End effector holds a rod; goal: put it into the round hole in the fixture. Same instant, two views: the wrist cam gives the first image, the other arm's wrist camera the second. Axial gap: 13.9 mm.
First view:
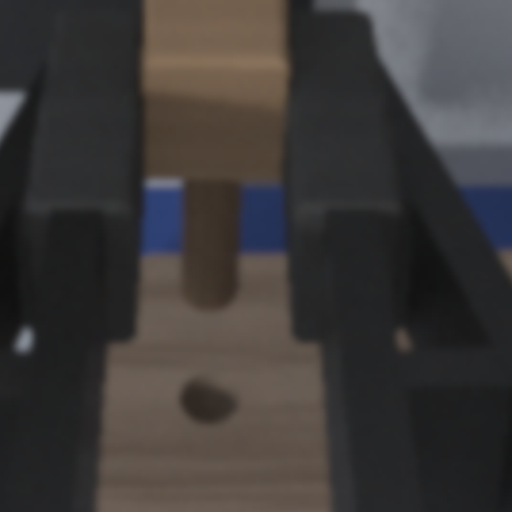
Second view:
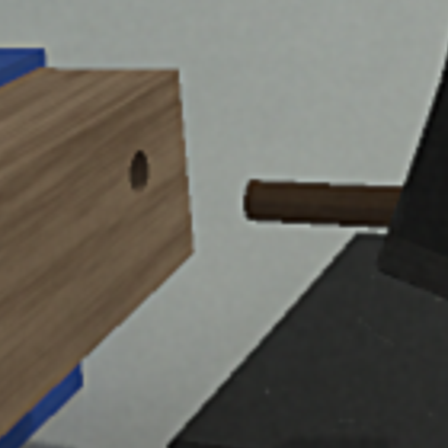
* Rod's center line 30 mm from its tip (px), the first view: [214, 54]
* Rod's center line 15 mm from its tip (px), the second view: [376, 206]
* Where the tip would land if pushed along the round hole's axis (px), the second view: [141, 194]
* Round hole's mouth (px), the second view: [139, 172]
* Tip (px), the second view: [250, 200]
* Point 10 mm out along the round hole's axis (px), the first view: [209, 339]
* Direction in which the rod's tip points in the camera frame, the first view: [-0.01, 0.69, 0.73]
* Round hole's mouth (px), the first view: [209, 398]
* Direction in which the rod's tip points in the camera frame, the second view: [-0.92, -0.01, 0.39]
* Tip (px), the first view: [209, 288]
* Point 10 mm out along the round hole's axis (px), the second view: [218, 176]
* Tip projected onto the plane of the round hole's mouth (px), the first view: [209, 372]

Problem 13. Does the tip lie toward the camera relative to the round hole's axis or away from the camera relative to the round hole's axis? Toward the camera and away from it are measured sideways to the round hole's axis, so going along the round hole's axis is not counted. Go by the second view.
Away

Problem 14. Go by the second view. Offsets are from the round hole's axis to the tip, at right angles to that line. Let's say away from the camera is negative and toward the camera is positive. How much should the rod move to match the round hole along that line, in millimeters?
+0.9 mm

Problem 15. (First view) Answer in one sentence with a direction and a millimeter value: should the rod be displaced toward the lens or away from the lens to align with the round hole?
It should be displaced 2.7 mm toward the lens.

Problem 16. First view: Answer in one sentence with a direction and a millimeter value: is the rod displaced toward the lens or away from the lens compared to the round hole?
It is displaced 2.7 mm away from the lens.
